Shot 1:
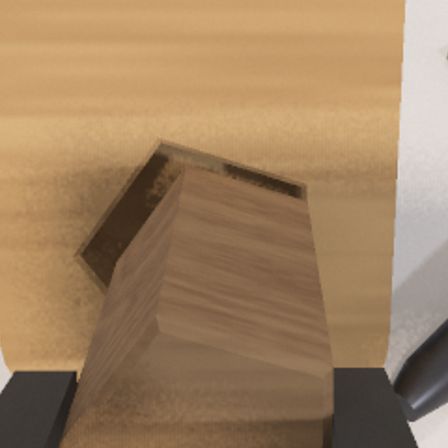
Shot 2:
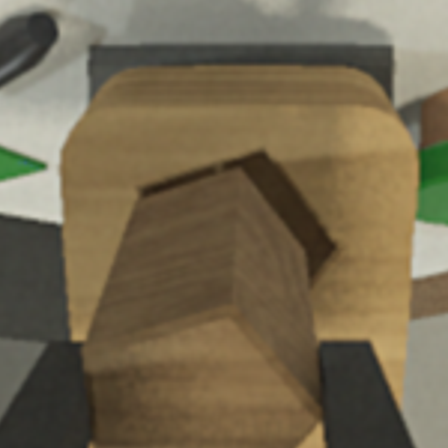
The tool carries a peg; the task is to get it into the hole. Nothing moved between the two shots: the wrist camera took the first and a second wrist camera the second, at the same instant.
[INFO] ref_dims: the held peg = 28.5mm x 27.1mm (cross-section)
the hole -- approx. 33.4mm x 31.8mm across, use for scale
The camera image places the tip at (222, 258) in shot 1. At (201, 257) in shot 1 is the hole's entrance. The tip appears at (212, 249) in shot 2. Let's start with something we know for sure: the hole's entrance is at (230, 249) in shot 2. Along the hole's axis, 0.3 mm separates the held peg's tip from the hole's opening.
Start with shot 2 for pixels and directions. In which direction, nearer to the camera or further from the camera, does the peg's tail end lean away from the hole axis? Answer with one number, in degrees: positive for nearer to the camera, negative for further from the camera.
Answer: 0

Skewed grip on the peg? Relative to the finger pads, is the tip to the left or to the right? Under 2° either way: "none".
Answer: none

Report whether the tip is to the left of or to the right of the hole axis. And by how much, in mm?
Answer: Left, 3.0 mm

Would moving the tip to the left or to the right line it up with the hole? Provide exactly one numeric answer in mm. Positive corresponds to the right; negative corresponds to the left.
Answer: 3.0
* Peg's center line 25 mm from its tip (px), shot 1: (217, 332)
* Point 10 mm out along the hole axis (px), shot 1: (198, 283)
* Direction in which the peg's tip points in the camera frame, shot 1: [-0.01, -0.35, 0.94]
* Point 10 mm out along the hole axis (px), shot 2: (229, 273)
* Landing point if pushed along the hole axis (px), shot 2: (212, 249)
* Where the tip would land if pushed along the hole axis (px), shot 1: (222, 257)

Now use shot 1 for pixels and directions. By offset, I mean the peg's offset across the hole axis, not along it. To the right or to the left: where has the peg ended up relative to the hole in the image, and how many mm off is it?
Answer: To the right, 3.0 mm
